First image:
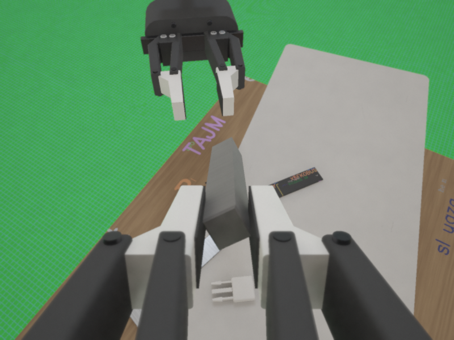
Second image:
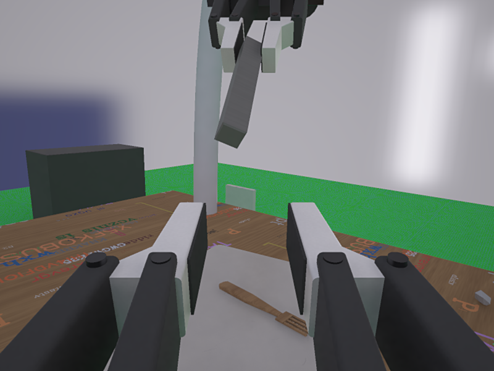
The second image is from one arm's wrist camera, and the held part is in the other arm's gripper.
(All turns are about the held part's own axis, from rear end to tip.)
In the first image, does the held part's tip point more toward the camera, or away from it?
Away
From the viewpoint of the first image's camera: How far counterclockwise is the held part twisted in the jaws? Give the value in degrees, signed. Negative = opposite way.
28
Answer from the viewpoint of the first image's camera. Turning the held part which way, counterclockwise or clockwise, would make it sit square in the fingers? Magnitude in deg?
Clockwise, 28°
